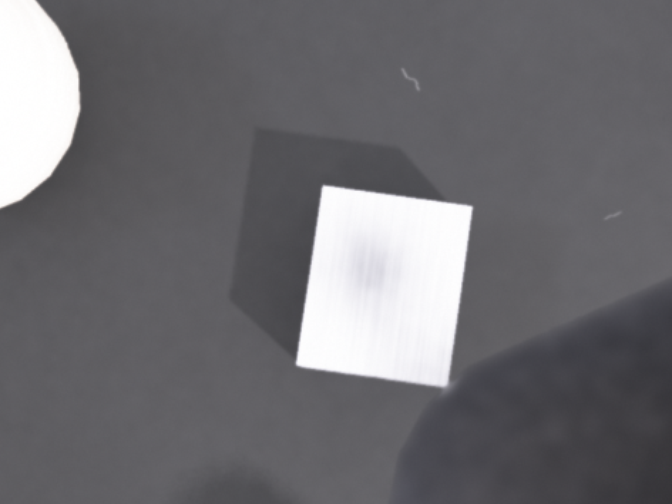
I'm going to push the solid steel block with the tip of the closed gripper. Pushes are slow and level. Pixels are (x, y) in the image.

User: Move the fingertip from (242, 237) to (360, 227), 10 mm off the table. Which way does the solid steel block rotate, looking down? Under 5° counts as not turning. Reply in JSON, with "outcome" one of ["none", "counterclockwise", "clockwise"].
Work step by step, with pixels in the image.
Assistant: In the image, it goes mostly right.
The center of mass is at (385, 290).
The push's line passes above the center of mass.
Pushing right, above the center of mass, turns it clockwise.
Answer: {"outcome": "clockwise"}
